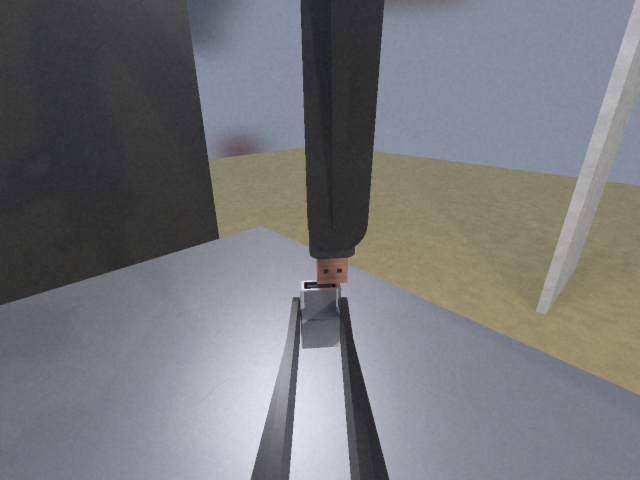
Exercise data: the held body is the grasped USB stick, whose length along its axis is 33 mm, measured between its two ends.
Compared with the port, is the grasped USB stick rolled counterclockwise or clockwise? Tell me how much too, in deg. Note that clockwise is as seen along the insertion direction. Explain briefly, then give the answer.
Across its bottom, its midline runs from [316, 282] to [346, 280]
Matched to the port, that would run from [316, 281] to [346, 280]
So it's rolled about 1° counterclockwise
Answer: counterclockwise, 1°

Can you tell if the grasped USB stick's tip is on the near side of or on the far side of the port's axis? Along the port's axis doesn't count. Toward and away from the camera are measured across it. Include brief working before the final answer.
Bottom at [331, 281], port at [319, 284]
Gap along the axis ≈ 0.3 mm
Pushed straight in, it lands at [331, 281]
Its miss has a component of 3.2 px to the far side
Scale that way ≈ 1.33 px/mm
Offset = 3.2 / 1.33 = 2.4 mm
Answer: far side

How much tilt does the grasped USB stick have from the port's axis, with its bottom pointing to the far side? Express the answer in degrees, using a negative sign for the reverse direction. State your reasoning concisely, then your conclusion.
If it were straight, the grasped USB stick would be seen about 59° from end-on
It's seen about 61° from end-on
Its upper end leans 61 - 59 = 2° to the far side, so its bottom points to the near side
Answer: -2

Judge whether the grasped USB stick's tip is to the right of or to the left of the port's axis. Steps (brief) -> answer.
Bottom at [331, 281], port at [319, 284]
Gap along the axis ≈ 0.3 mm
Pushed straight in, it lands at [331, 281]
Its miss has a component of 11.8 px right
Scale that way ≈ 2.53 px/mm
Offset = 11.8 / 2.53 = 4.7 mm
Answer: right

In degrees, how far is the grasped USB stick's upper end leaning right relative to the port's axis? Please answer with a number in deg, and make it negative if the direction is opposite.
0

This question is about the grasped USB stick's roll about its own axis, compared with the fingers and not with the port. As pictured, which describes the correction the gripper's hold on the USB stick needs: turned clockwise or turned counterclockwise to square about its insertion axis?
It needs to be turned clockwise.

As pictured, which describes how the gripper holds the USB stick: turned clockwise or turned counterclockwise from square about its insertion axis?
It's held turned counterclockwise from square.
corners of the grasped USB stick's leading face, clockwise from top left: [316, 279], [345, 277], [347, 283], [317, 284]
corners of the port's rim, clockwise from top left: [303, 282], [335, 280], [336, 287], [304, 289]
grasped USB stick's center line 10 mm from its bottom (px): [331, 258]
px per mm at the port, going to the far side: 1.4
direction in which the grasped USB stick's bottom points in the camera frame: [0.01, 0.93, 0.36]
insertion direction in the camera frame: [0.00, 0.92, 0.40]
